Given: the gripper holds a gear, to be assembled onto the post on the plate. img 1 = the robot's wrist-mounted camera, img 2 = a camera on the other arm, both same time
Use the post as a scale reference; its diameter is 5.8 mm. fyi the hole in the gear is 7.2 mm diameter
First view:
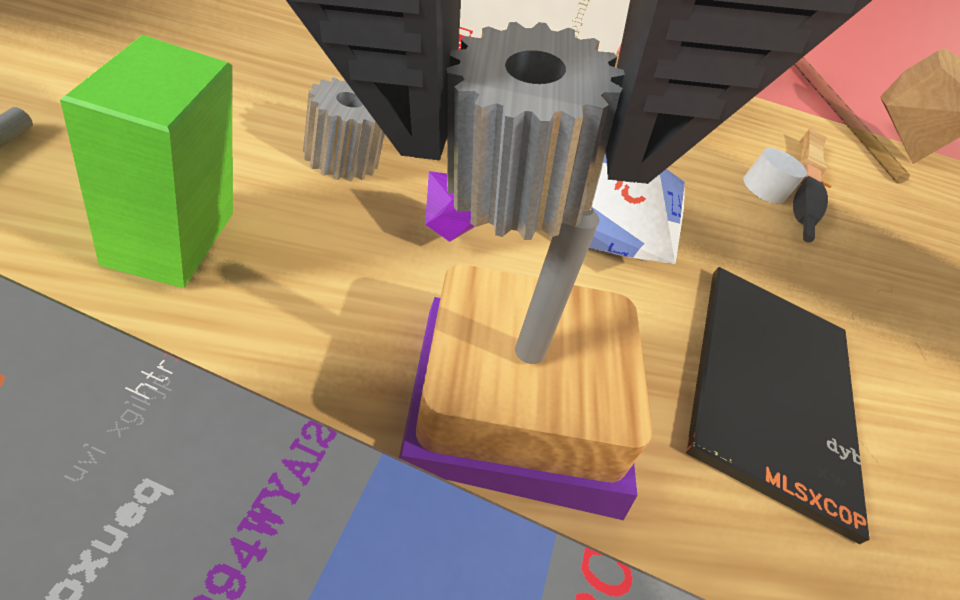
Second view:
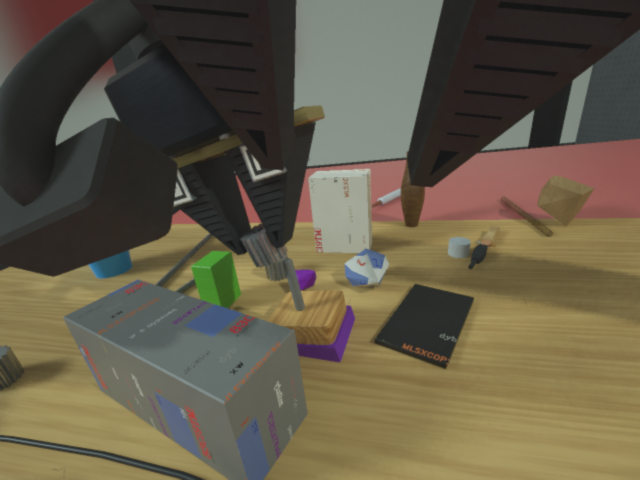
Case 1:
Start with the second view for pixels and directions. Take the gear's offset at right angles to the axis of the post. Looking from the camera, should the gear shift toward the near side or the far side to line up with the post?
Near side
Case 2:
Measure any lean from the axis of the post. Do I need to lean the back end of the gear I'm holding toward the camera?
No.
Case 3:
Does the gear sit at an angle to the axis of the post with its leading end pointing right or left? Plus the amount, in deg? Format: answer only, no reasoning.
Right, 9°
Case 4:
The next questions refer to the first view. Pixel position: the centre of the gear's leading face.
[520, 186]
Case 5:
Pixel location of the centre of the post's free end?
[582, 208]
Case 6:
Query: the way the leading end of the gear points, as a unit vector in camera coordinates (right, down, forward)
[-0.04, 0.61, 0.79]
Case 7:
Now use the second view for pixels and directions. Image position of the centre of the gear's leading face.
[271, 257]
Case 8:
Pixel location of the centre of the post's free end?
[286, 259]
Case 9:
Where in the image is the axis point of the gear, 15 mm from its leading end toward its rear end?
[260, 235]
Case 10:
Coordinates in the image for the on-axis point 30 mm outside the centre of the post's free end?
[273, 209]
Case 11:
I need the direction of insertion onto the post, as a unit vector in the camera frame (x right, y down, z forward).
[0.21, 0.91, 0.37]
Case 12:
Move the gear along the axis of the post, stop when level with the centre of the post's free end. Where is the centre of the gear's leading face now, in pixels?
[272, 260]
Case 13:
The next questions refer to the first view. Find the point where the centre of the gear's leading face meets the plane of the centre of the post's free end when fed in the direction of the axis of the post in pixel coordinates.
[518, 196]
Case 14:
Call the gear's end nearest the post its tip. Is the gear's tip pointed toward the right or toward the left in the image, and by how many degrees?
Toward the right, 6°
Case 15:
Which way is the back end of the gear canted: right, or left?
It's canted left.
